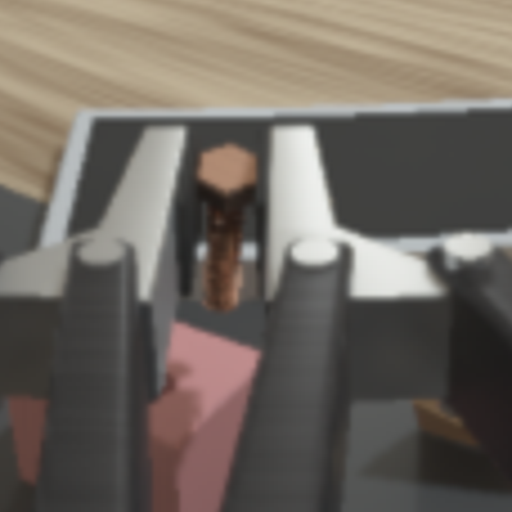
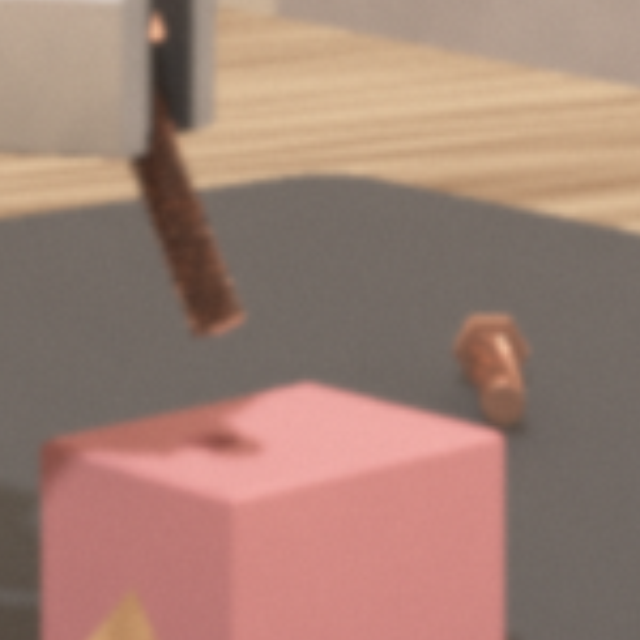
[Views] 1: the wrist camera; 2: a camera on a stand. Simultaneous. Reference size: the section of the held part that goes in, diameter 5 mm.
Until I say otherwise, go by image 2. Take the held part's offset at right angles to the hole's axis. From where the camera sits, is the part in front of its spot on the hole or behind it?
in front

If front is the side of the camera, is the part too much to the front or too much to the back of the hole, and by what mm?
Too much to the front, 10.1 mm.

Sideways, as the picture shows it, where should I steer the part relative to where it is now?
Further left

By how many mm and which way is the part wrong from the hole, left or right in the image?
1.0 mm right

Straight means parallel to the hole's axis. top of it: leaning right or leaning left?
left
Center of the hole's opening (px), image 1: (158, 383)
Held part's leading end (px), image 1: (220, 299)
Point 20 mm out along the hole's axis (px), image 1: (150, 269)
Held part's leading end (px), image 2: (218, 326)
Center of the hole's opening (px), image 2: (207, 441)
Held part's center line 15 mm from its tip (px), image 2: (155, 158)
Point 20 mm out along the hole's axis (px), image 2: (206, 212)
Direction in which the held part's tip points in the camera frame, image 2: [0.35, 0.94, 0.03]
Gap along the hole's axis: 12.3 mm
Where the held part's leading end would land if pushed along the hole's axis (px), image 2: (219, 471)
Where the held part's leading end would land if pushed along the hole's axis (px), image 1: (223, 367)

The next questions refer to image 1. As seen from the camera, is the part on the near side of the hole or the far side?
far

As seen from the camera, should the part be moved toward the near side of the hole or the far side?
near

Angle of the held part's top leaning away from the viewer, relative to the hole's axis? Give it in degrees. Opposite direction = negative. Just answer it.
-20

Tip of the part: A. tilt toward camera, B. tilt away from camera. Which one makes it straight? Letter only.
A
